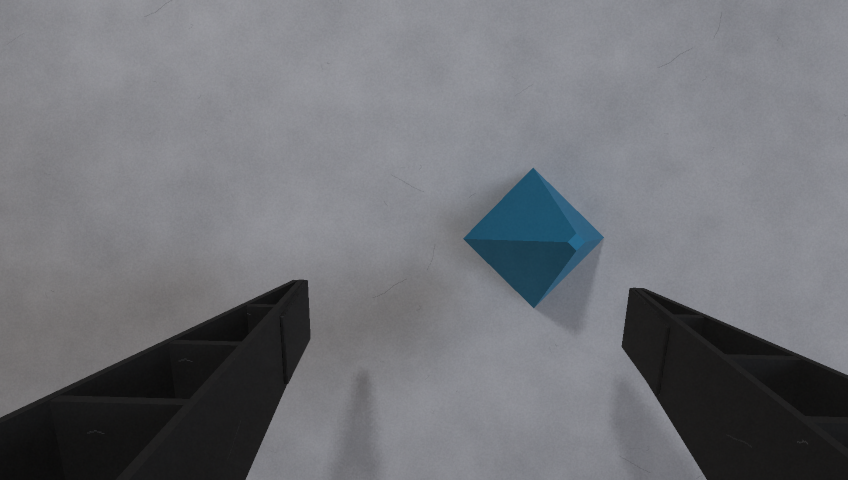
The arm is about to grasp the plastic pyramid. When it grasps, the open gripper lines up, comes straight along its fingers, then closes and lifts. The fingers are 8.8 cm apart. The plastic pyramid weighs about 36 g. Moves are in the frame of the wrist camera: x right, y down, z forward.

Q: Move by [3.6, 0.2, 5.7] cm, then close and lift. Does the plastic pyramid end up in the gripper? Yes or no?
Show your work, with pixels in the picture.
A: Open fingertips: [433, 295] and [660, 300]
Their height above the table: 1.4 cm
Way in: clear.
The fingers overlap it by 1.2 cm from their tips.
They meet a corner or a slope.
That's too steep for friction to hold.
Answer: No

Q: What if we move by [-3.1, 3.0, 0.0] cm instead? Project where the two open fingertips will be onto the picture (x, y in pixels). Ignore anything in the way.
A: [200, 415] and [514, 424]

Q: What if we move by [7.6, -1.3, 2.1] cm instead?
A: [560, 260] and [838, 266]

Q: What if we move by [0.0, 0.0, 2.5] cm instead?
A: [326, 299] and [595, 306]

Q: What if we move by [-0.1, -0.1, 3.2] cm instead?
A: [328, 294] and [586, 300]

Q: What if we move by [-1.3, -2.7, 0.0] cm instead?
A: [262, 214] and [577, 221]
